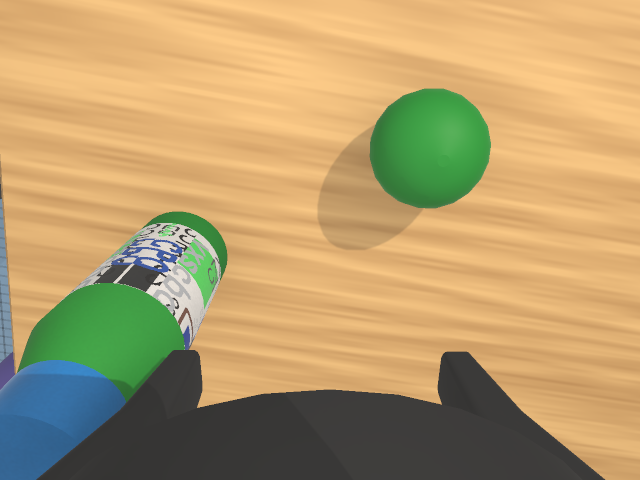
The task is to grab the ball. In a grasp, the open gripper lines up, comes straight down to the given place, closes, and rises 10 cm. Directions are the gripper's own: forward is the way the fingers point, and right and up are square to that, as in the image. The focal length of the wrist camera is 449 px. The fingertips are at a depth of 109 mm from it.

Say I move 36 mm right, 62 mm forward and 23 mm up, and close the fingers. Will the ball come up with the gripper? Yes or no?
No
